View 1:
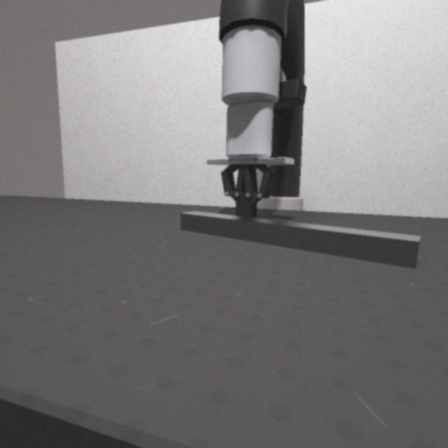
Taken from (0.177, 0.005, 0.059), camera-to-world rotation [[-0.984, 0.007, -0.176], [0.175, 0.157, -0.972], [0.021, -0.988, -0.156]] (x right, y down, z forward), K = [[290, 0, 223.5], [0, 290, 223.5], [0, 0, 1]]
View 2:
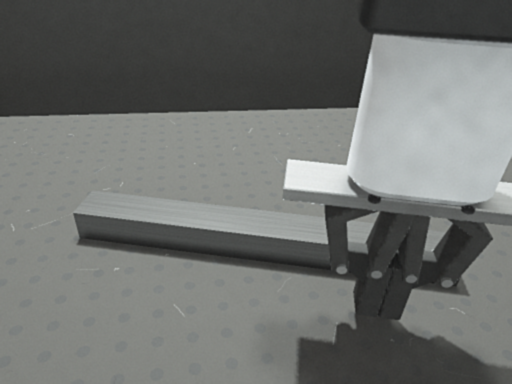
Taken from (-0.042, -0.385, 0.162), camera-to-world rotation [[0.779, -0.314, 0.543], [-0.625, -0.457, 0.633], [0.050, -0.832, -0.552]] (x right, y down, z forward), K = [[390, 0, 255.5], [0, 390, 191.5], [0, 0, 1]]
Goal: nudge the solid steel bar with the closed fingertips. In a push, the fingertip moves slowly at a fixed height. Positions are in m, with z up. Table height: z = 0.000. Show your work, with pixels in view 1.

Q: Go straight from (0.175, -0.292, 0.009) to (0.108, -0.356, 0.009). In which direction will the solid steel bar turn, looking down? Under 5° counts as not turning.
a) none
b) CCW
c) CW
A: Center of mass: (275, 232)
Path: (174, 226) to (226, 217)
Looking along the push, its line passes 0.095 m left of the center of mass.
Pushing on the left turns it clockwise.
Answer: c
